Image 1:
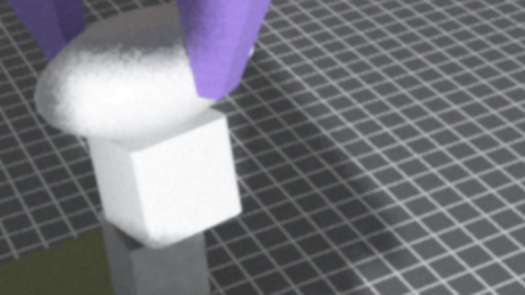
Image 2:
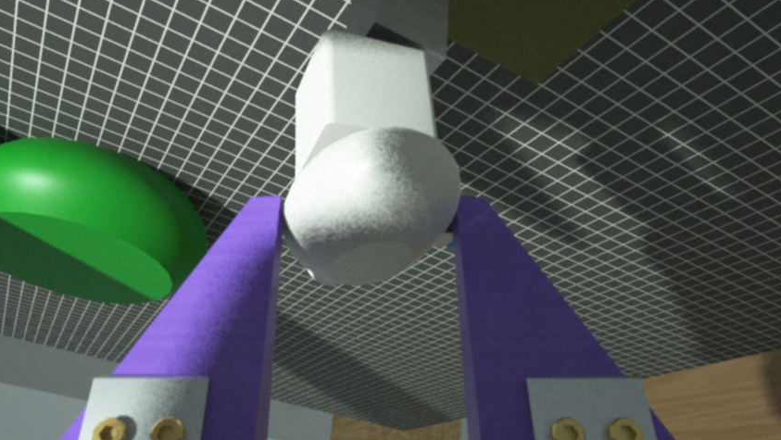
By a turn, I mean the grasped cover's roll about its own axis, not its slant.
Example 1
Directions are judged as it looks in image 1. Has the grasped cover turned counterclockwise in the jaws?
no
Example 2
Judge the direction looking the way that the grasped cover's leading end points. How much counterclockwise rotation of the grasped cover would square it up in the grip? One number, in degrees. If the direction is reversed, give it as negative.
21
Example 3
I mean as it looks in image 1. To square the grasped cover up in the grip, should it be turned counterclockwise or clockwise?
counterclockwise
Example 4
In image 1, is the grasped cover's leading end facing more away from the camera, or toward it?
away
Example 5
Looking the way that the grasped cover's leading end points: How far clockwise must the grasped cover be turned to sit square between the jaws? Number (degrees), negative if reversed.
-21
